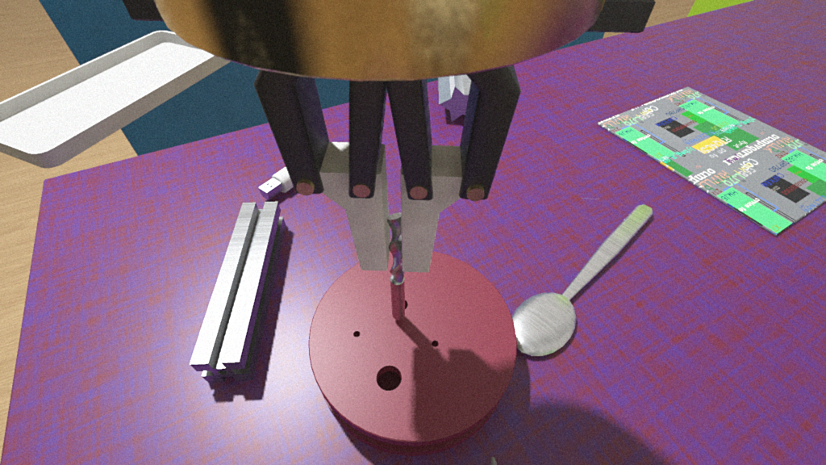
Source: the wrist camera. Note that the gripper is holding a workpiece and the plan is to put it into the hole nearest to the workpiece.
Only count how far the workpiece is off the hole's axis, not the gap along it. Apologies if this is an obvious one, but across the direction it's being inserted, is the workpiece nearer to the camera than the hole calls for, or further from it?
nearer
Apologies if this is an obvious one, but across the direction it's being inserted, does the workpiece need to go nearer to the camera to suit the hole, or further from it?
further
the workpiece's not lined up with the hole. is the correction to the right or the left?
to the right
